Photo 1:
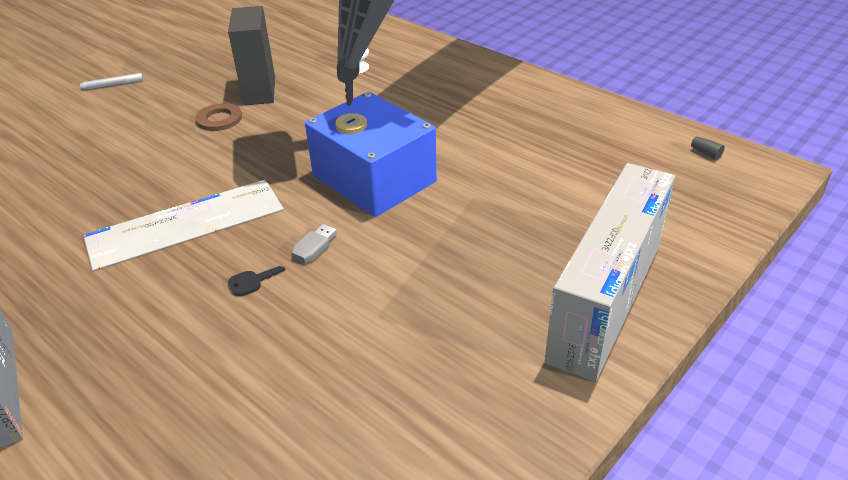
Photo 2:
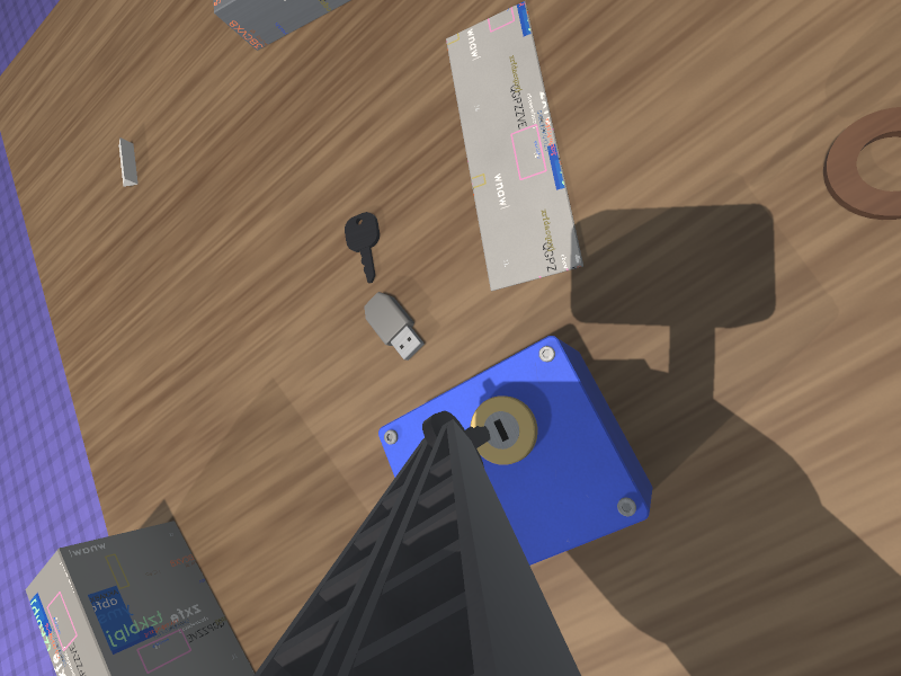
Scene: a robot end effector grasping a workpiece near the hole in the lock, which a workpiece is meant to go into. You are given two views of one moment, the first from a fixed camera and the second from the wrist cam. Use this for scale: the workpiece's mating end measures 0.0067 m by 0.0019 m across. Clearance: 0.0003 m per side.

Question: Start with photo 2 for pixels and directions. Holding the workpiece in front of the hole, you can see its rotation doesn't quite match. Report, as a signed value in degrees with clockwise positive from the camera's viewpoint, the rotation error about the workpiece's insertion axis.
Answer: -6 degrees
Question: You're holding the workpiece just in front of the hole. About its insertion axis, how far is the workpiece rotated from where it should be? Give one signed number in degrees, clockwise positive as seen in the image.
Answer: -6°
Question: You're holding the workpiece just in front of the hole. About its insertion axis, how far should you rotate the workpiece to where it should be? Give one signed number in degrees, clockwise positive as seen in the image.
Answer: +6°
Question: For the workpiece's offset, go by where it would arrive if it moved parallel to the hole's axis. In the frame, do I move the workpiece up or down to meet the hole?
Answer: down
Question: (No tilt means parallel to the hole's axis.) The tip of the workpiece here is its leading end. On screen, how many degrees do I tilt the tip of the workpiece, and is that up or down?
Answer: 6°, down
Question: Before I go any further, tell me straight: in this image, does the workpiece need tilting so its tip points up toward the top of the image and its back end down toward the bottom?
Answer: No
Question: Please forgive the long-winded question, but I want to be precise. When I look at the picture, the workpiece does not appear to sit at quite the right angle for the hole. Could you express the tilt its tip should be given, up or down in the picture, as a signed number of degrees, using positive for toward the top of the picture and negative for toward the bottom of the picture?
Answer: -6°
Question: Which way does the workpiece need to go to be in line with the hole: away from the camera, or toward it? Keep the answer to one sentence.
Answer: It needs to go toward the camera.
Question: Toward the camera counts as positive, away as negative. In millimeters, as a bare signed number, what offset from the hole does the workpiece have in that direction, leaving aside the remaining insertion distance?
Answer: -1
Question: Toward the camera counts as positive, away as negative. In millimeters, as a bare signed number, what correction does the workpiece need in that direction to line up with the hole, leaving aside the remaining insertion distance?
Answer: 1
